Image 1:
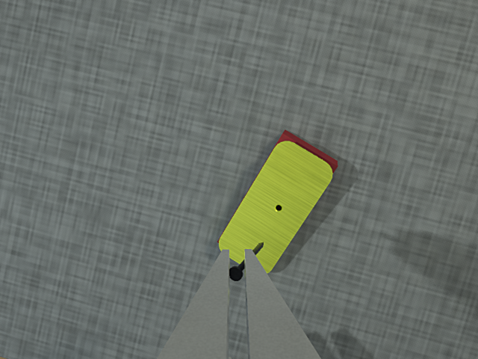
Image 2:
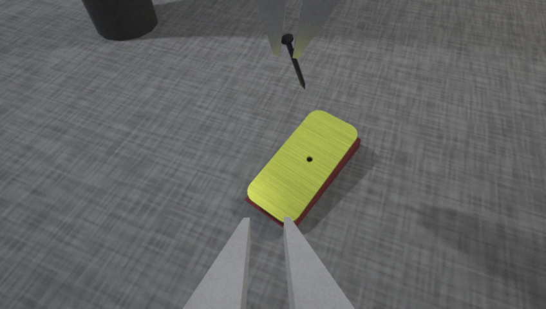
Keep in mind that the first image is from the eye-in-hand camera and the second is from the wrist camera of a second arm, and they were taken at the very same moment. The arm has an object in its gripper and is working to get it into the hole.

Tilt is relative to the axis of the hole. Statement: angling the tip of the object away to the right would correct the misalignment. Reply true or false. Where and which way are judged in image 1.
false
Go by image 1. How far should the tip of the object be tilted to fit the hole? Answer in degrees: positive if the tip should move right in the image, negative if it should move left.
-12°
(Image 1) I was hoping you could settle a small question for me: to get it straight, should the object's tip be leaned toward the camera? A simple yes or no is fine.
No
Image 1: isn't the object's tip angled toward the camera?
yes
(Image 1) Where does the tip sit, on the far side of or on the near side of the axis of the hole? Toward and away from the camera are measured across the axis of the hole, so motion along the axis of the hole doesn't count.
near side
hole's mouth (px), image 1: (278, 208)
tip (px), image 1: (263, 242)
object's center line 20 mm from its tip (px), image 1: (246, 261)
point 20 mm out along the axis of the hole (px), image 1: (276, 218)
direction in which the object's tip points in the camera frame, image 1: [0.37, -0.19, 0.91]
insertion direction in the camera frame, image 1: [0.16, -0.19, 0.97]
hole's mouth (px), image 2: (309, 158)
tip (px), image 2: (304, 89)
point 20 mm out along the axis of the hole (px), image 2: (309, 142)
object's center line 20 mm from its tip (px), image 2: (293, 58)
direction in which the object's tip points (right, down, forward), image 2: [0.31, 0.49, 0.81]
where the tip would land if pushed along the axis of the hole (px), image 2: (306, 154)
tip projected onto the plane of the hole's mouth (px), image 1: (275, 203)
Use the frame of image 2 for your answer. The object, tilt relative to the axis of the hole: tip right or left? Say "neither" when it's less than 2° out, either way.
right
